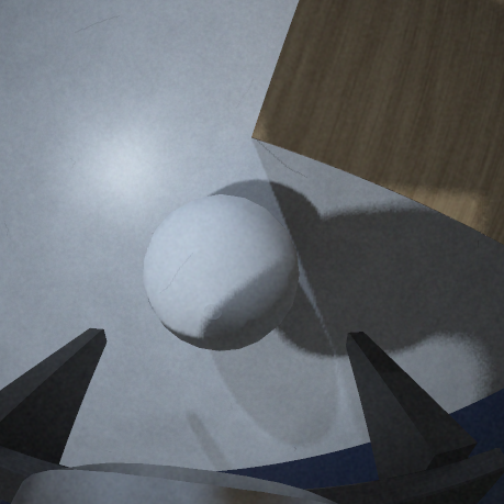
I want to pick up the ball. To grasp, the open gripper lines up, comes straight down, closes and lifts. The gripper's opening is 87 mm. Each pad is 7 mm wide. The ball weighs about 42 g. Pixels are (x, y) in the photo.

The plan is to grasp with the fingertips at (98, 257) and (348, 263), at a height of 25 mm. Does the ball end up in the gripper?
Yes.
